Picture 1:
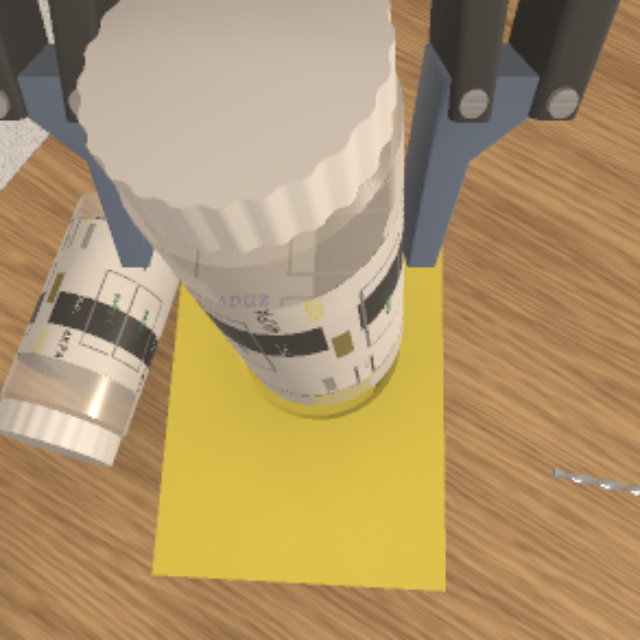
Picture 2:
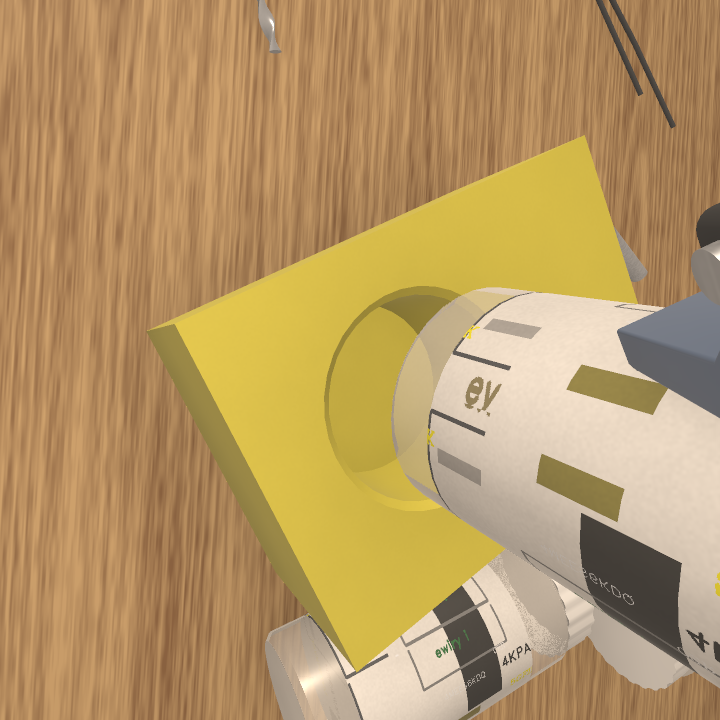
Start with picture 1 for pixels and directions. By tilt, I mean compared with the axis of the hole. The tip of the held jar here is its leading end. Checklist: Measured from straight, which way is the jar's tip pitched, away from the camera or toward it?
The tip is pitched 2° away from the camera.
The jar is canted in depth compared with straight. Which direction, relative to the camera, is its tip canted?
Away from the camera
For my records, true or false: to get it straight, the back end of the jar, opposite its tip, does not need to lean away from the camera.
False
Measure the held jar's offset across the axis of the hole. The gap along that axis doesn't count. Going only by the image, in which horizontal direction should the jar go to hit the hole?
Leftward
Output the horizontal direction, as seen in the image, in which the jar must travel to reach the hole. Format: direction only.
left
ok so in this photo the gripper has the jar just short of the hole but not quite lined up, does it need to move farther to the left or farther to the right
farther to the left
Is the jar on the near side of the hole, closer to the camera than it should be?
Yes
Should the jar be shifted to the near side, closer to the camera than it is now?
No
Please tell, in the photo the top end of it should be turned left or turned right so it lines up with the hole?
right
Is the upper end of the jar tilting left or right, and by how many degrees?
Left, 12 degrees
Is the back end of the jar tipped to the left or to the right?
left
